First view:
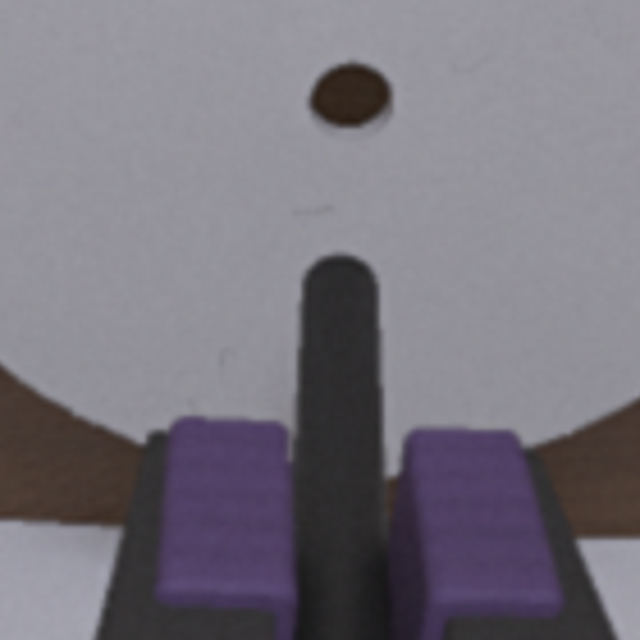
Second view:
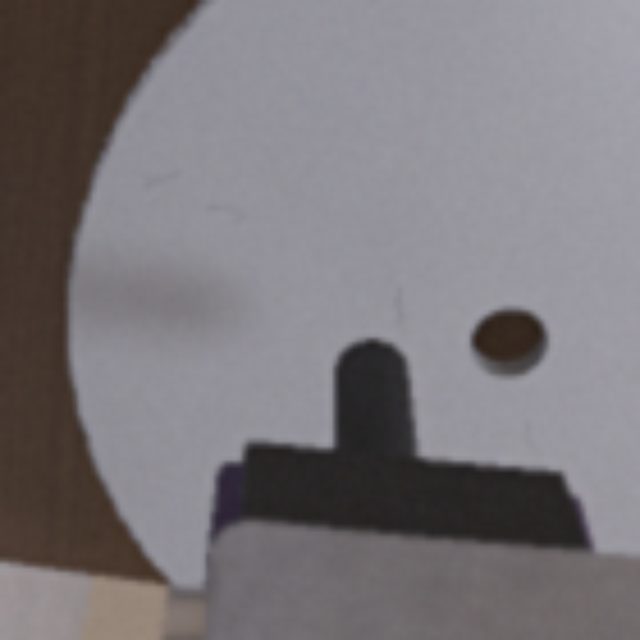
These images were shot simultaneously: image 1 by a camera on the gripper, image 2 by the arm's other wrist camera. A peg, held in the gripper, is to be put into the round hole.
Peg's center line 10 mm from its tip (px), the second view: (374, 428)
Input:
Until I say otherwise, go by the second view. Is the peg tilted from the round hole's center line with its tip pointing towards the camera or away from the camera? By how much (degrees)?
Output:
4° away
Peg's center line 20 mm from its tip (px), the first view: (339, 422)
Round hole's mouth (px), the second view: (509, 343)
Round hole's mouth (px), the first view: (351, 102)
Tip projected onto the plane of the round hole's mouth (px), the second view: (369, 321)
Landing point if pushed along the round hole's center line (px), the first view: (333, 236)
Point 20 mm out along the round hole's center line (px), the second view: (533, 463)
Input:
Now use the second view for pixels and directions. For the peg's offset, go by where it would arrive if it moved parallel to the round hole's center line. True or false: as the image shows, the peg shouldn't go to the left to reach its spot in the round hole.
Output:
True
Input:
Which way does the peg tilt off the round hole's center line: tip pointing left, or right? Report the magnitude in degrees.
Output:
1° left
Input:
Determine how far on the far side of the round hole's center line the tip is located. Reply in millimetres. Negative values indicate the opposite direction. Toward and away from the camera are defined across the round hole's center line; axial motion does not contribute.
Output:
-4.3
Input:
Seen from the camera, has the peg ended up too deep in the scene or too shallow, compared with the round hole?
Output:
Too shallow
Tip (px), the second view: (371, 373)
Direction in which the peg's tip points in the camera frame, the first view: [0.07, -0.44, 0.89]
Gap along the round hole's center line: 9.3 mm
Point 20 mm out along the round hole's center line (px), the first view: (371, 205)
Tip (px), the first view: (340, 287)
